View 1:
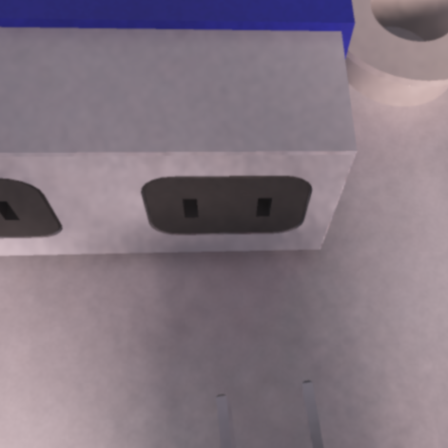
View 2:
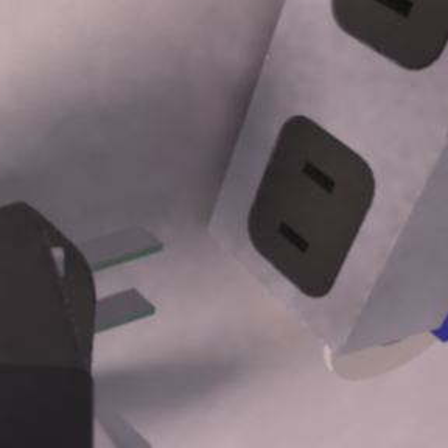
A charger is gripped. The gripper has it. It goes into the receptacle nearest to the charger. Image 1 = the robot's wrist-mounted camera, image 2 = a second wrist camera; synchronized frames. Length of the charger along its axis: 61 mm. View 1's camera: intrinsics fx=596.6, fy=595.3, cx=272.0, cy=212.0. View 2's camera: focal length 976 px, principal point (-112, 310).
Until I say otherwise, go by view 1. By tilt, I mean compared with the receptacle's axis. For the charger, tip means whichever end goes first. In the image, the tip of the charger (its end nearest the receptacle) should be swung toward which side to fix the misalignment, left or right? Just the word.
right
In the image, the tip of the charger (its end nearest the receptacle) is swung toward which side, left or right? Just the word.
left
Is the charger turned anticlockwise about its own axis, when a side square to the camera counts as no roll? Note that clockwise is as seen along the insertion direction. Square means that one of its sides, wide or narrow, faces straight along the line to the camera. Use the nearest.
Yes
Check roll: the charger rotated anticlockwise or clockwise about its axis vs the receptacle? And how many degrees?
Anticlockwise, 7°
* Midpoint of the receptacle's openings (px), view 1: (227, 208)
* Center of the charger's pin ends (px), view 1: (265, 390)
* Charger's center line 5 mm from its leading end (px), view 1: (269, 425)
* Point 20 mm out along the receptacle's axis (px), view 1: (229, 320)
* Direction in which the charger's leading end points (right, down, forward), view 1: [-0.15, -0.89, 0.43]
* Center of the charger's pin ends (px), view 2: (149, 269)
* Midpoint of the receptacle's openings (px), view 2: (305, 208)
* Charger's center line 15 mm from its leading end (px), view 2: (69, 294)
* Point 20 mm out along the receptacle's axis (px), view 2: (210, 228)
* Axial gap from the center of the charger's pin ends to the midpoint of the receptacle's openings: 31.3 mm
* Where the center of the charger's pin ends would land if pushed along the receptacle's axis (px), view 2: (299, 234)
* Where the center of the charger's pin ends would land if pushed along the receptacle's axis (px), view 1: (256, 205)
